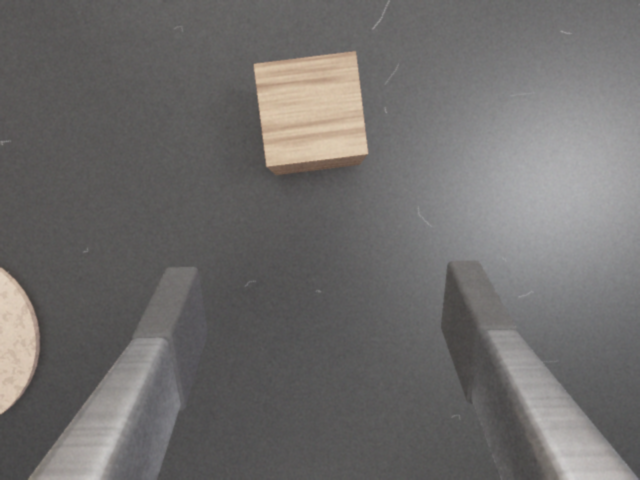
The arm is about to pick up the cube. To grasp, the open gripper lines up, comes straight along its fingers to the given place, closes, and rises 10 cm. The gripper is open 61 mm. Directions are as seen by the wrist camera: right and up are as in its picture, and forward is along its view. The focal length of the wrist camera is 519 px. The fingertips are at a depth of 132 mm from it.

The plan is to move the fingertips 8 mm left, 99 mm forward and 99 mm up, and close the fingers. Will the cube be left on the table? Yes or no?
No

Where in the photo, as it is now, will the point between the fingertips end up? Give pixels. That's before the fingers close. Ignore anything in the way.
(303, 51)

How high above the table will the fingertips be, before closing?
31 mm

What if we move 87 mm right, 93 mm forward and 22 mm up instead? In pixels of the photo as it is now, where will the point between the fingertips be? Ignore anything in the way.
(523, 224)
